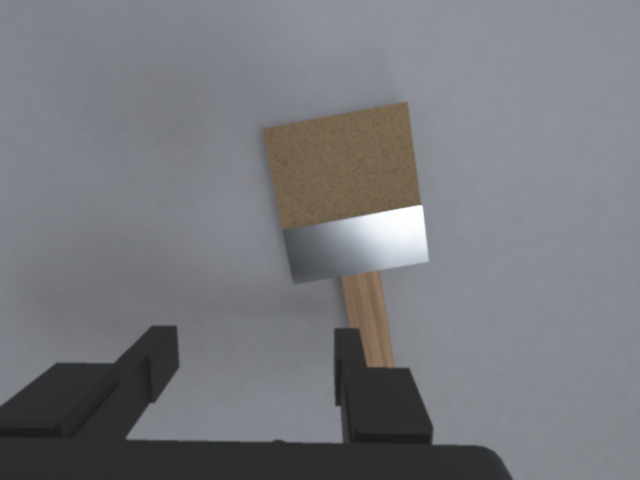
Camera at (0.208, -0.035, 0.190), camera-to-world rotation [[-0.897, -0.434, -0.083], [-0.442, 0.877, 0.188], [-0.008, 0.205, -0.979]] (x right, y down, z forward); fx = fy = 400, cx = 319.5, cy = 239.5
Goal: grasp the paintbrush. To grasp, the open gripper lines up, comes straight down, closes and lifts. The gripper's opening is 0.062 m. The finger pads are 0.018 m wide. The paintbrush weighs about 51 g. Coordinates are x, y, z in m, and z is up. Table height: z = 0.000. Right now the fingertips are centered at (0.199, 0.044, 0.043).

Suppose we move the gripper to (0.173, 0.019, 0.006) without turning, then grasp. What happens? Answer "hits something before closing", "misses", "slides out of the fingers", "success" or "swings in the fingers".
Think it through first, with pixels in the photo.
Open fingertips: (274, 288) and (402, 290)
Their height above the table: 0.006 m
Way in: clear.
The fingers overlap it by 0.007 m from their tips.
Width at the pads: 0.044 m
Once gripped, the pads press on it about 10° from head-on.
Weight: about 51 g
Center of mass: (355, 248), 0.019 m horizontally from the middle of where it's gripped
The pads can hold that.
Answer: success

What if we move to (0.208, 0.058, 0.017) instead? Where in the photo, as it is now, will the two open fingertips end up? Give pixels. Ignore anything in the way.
(168, 337) and (301, 338)

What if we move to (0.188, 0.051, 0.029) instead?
(205, 354) and (346, 356)

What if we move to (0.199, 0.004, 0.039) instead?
(220, 256) and (379, 259)
